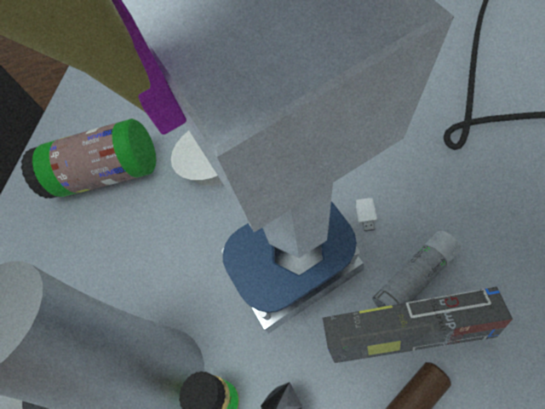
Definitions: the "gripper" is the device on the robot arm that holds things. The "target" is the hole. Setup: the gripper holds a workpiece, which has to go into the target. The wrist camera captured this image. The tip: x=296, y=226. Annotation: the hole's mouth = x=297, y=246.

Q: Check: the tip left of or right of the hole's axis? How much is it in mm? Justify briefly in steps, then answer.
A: Tip at x=296, y=226, hole at x=297, y=246
Gap along the axis ≈ 37.1 mm
Pushed straight in, it lands at x=299, y=246
Its miss has a component of 2.4 px right
Scale that way ≈ 1.63 px/mm
Offset = 2.4 / 1.63 = 1.5 mm
Answer: right, 1.5 mm
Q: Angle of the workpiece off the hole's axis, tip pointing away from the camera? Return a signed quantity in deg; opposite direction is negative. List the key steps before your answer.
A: Tip at x=296, y=226
50 mm back along its center line: x=291, y=186
If it were straight, that would be at x=291, y=186
The difference has a component of 0.0 px closer to the camera
At about 2.3 px/mm, that's 0.0 / 2.3 = 0.0 mm
Its back end leans asin(0.0 / 50) = 0° that way
Answer: 0
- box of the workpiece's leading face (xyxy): [270, 199, 324, 255]
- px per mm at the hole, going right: 1.6
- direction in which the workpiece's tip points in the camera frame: [0.11, 0.38, 0.92]
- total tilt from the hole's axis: 0 degrees
